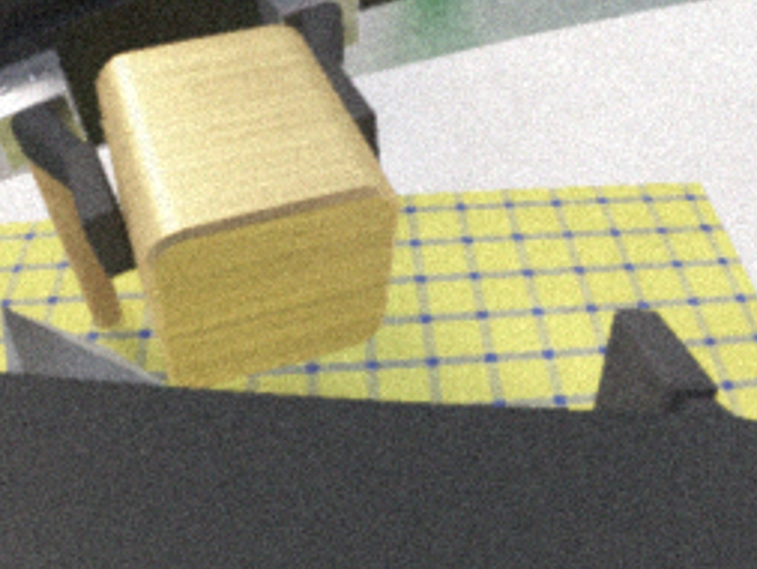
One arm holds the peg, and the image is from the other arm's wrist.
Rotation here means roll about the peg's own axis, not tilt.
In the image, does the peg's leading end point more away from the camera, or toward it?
toward

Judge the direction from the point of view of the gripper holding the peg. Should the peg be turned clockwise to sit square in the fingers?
yes

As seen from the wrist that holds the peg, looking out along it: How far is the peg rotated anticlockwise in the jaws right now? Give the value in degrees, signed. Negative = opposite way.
8
